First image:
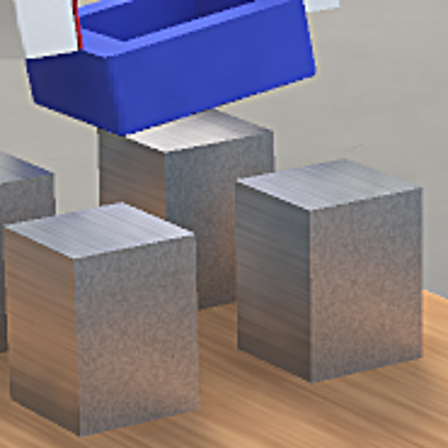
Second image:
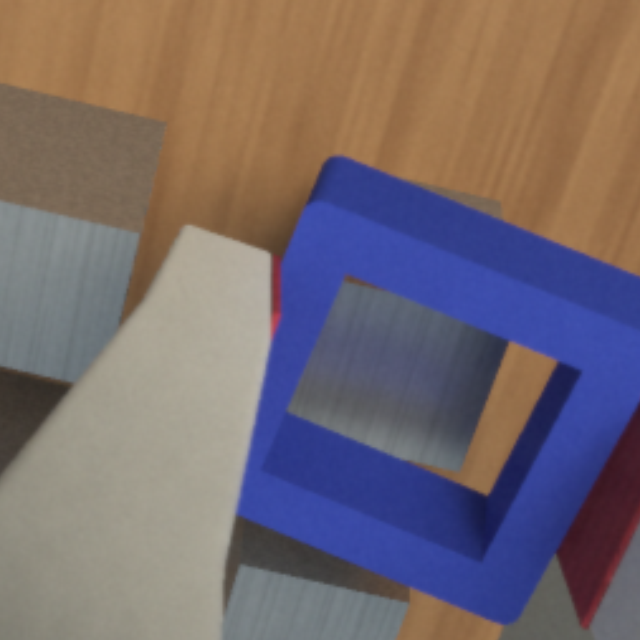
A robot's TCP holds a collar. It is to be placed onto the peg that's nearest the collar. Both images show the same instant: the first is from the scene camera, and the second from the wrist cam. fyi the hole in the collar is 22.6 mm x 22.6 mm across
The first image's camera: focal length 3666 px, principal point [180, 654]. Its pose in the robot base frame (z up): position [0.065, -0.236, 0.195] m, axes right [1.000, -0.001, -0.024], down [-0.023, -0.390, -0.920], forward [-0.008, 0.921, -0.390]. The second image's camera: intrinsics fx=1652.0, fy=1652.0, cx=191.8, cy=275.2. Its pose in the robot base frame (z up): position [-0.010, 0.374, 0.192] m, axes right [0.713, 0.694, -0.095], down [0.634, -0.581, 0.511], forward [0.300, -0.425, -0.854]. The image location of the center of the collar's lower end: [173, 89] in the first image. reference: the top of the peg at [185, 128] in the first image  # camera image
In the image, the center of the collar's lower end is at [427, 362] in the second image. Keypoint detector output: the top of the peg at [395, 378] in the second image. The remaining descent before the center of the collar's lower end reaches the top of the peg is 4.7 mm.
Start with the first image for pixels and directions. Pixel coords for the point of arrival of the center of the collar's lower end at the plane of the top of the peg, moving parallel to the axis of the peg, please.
[174, 119]
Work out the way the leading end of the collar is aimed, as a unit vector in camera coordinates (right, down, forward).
[0.19, 0.90, 0.39]
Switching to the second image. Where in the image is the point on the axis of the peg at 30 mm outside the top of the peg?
[398, 571]
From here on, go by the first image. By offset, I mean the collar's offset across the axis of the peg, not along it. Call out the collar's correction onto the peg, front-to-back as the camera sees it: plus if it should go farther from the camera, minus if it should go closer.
-6 mm
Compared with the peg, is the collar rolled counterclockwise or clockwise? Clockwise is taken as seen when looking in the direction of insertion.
clockwise
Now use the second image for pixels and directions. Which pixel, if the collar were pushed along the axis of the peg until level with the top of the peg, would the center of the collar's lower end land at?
[425, 336]
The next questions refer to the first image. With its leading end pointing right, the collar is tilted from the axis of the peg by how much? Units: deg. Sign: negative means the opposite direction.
9
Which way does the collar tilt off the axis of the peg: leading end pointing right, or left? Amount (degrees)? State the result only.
9 deg right
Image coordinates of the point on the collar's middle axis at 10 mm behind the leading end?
[161, 25]
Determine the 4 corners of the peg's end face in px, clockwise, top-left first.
[97, 125], [204, 105], [273, 131], [164, 152]
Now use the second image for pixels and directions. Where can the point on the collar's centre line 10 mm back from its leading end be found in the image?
[417, 411]
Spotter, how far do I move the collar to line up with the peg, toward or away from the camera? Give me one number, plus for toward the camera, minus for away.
-5 mm
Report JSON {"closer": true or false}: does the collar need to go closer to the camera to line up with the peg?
{"closer": false}
